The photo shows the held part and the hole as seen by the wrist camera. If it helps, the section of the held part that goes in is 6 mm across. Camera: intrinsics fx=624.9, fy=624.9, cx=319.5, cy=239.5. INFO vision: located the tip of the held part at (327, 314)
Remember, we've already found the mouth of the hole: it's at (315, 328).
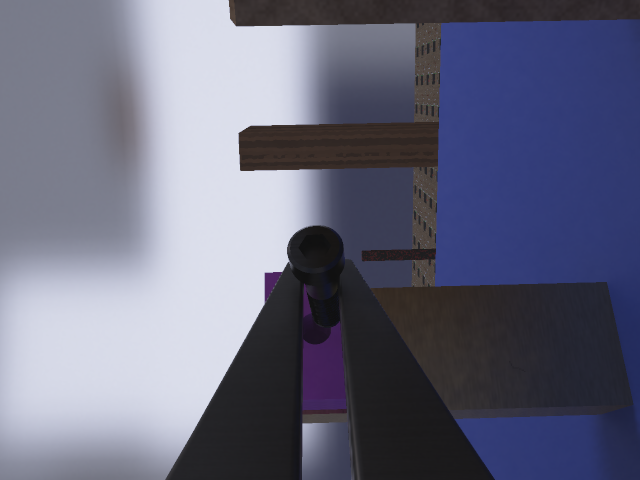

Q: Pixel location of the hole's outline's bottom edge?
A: (315, 344)

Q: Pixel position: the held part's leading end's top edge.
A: (327, 301)

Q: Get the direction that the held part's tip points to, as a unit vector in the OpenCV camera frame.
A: [0.09, 0.54, 0.84]

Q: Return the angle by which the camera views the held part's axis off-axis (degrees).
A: 26 degrees

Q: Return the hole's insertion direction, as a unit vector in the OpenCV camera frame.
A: [-0.01, 0.38, 0.92]

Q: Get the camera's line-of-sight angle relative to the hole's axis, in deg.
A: 15 degrees

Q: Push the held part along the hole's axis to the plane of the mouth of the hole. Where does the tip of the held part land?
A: (326, 326)

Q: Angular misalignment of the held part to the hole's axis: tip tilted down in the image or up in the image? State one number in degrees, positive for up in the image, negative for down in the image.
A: -10

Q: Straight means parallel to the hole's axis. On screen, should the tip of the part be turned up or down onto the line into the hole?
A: up

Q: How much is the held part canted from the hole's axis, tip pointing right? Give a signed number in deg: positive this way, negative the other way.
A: 6

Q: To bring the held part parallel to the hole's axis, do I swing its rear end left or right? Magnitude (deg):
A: right, 6 degrees

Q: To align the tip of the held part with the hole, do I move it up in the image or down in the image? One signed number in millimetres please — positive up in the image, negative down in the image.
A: -0.4
